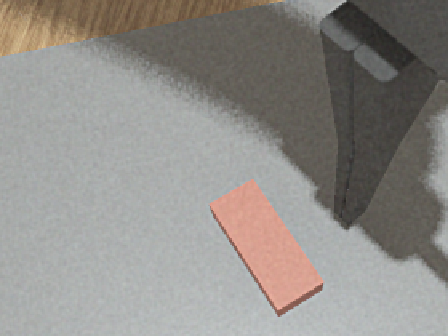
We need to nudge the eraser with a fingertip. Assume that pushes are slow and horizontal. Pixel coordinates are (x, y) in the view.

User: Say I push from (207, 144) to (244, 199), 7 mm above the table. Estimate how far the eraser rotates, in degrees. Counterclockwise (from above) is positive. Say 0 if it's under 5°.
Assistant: 0
